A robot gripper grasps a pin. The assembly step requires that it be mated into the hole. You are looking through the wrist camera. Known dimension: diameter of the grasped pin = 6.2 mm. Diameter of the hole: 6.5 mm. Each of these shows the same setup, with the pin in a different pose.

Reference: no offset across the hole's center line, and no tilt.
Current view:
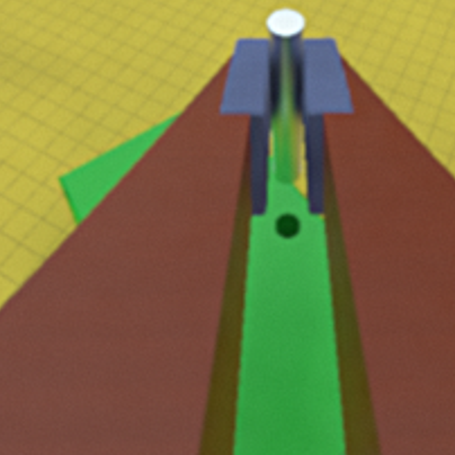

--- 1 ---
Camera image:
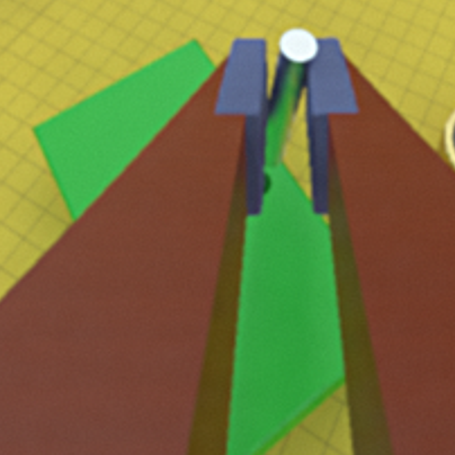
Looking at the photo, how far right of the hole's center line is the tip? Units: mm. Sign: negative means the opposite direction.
3
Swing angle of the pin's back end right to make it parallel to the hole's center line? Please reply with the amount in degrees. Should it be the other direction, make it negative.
-7.8
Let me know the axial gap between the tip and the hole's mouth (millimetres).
15

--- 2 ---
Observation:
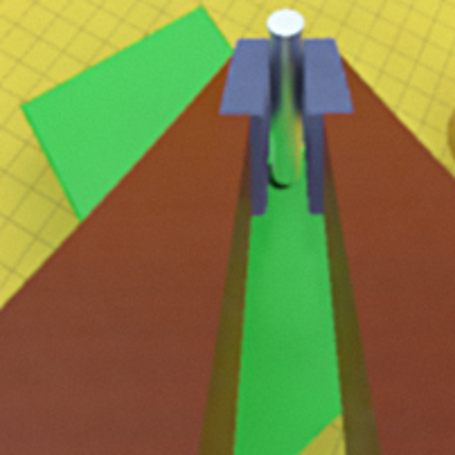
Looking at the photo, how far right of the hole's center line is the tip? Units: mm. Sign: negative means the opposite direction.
1
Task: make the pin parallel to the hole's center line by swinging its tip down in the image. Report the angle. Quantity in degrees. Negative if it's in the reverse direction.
-20.2
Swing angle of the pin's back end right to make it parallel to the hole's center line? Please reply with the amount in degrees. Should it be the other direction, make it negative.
7.0
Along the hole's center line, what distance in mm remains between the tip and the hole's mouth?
Unclear when looking along the axis: probably 1 to 17 mm. A side view would help.

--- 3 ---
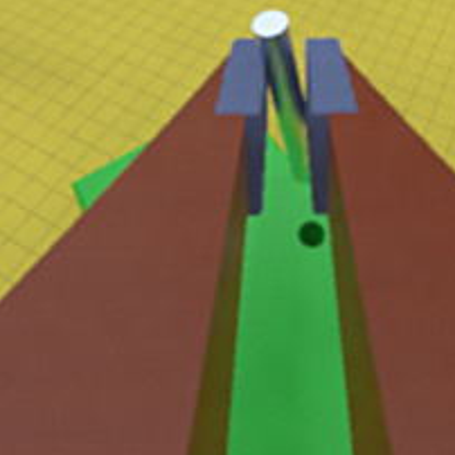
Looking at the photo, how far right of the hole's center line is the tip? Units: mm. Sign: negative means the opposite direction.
-2
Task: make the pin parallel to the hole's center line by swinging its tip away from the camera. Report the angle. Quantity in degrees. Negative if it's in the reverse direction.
-0.6
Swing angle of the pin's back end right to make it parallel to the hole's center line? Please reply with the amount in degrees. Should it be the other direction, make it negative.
8.9
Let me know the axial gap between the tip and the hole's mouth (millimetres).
19

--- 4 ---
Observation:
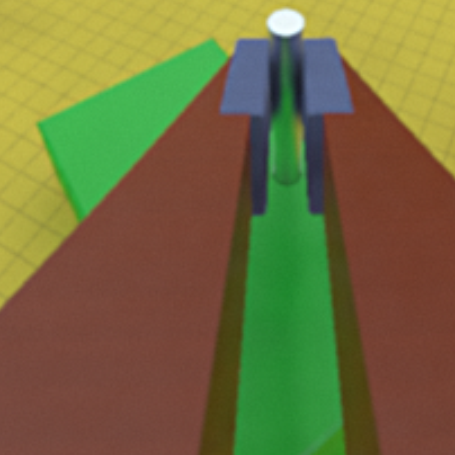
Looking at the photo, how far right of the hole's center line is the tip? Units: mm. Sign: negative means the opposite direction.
0
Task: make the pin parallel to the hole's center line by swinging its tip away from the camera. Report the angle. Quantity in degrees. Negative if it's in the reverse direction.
0.2
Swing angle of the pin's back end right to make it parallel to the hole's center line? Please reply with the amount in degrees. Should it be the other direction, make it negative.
0.4
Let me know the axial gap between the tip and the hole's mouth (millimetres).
0

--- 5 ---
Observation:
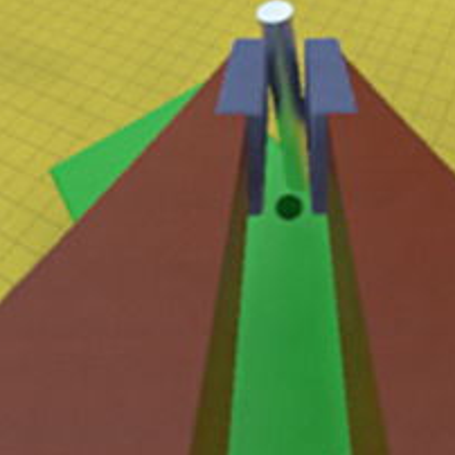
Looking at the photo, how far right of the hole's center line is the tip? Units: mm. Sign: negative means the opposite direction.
3
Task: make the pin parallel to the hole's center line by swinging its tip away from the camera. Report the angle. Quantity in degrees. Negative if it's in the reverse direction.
5.6
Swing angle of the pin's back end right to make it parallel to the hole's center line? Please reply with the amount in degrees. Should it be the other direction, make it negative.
1.1
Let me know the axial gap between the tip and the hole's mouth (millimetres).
9

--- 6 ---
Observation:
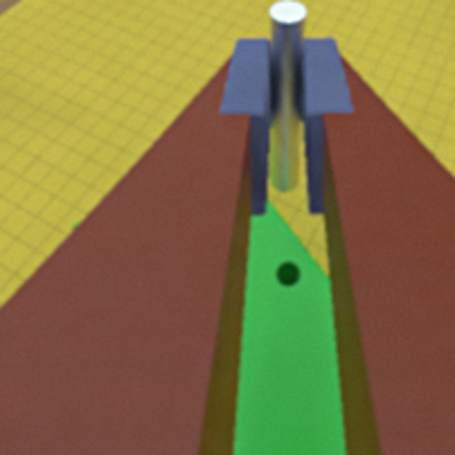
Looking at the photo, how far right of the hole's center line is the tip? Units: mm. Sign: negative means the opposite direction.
-1
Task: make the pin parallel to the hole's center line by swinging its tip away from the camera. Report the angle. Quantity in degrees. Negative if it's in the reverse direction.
4.9
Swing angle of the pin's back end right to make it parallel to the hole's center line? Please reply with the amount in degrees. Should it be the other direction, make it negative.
-1.0
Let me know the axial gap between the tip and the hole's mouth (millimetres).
43

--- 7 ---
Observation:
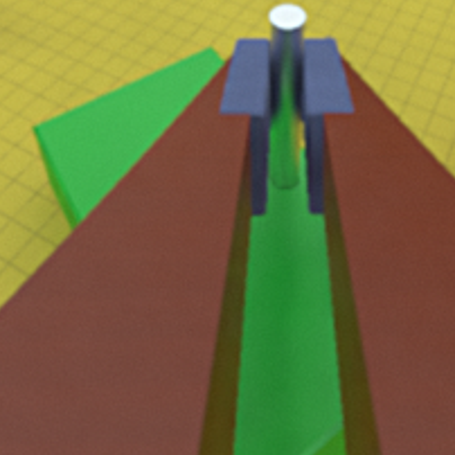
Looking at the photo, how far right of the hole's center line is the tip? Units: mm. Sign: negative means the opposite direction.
0
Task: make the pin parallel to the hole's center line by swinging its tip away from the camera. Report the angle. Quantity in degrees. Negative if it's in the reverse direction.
0.0
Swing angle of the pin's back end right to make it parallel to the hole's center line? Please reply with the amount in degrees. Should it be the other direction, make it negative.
0.0
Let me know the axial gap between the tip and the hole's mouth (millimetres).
0
